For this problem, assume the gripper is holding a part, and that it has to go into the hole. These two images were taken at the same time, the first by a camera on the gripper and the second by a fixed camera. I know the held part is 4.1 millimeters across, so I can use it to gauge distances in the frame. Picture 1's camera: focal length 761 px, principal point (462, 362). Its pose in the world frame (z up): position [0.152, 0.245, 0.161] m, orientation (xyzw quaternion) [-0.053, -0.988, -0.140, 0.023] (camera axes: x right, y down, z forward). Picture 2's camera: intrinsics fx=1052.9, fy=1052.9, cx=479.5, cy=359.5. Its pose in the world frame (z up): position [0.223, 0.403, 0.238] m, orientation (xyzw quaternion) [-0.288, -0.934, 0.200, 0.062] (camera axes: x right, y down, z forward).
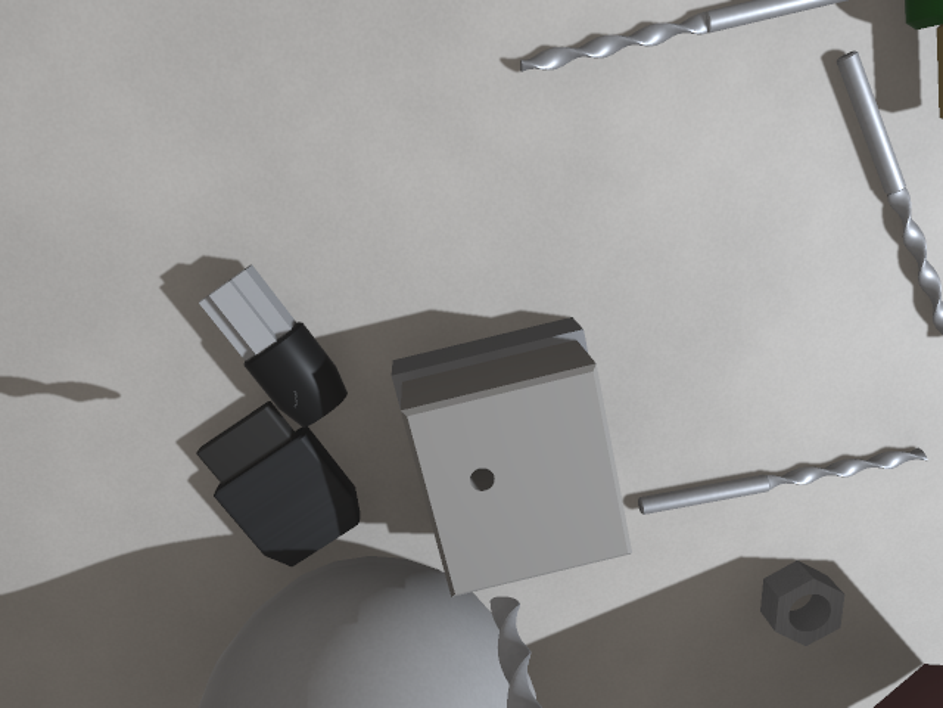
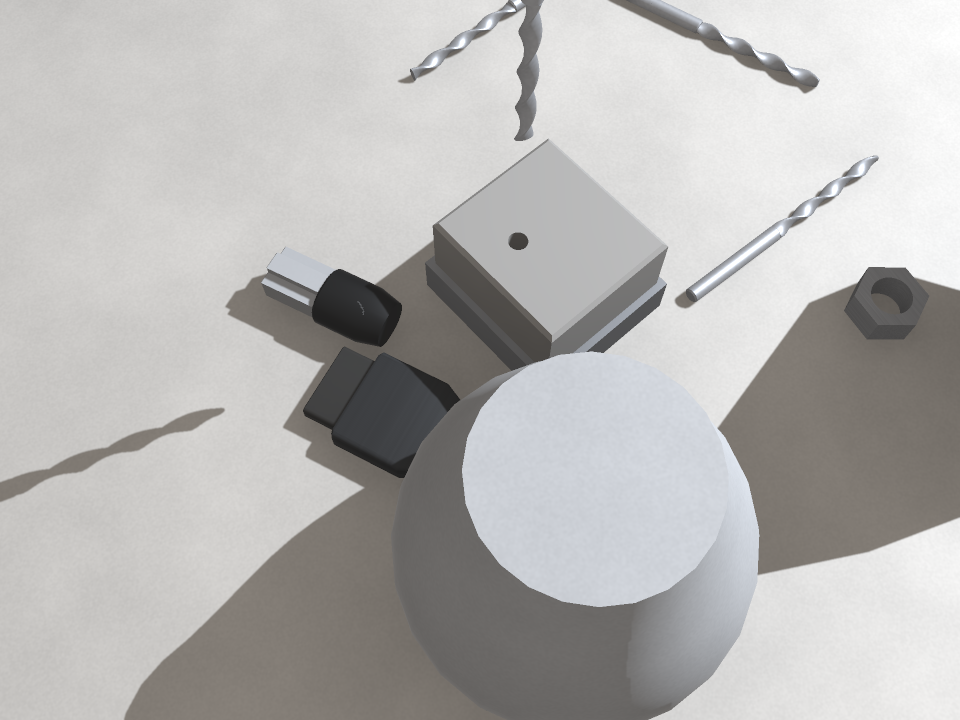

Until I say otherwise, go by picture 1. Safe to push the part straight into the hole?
Yes. It's lined up and straight, so slide it straight in.
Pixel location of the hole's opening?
(482, 479)
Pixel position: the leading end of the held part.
(504, 602)
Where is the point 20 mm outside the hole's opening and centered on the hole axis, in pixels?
(492, 531)
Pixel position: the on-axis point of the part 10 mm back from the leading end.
(513, 648)
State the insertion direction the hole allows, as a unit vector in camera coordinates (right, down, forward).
[-0.06, -0.27, 0.96]
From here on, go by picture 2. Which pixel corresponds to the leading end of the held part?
(523, 136)
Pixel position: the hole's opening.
(518, 241)
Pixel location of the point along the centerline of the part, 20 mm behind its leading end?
(528, 68)
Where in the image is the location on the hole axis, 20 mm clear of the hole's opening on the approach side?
(521, 192)
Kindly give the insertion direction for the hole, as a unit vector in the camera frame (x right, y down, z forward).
[0.00, 0.41, 0.91]
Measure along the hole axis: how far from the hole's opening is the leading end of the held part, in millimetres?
39.8 mm
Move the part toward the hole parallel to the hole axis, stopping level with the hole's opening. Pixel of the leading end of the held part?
(517, 241)
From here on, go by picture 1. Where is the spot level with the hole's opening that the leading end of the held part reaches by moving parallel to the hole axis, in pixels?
(480, 479)
